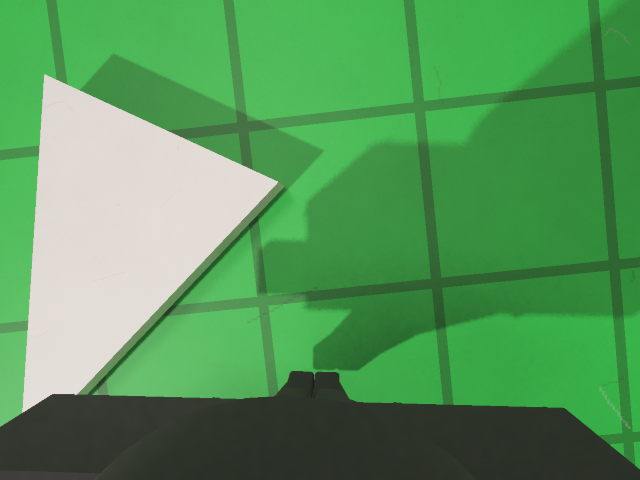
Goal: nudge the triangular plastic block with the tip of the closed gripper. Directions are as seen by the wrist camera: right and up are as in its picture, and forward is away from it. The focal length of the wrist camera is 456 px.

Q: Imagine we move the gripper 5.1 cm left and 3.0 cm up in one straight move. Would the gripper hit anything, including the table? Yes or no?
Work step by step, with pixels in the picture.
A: Path of the gripper's tip: (314, 383) to (138, 279)
Height above the table: 0.8 cm to 0.8 cm
After 4.0 cm, a finger hits the triangular plastic block at (158, 306).
Answer: Yes

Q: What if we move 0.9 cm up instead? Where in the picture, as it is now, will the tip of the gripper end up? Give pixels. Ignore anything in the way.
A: (314, 354)

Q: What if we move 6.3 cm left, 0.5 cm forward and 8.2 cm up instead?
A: (107, 105)

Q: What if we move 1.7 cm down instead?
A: (314, 443)
